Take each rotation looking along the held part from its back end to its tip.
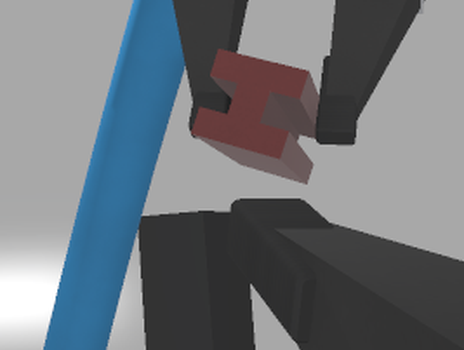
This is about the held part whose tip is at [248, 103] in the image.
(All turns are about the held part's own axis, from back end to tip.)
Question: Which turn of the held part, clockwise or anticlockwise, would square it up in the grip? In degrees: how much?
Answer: clockwise, 13°
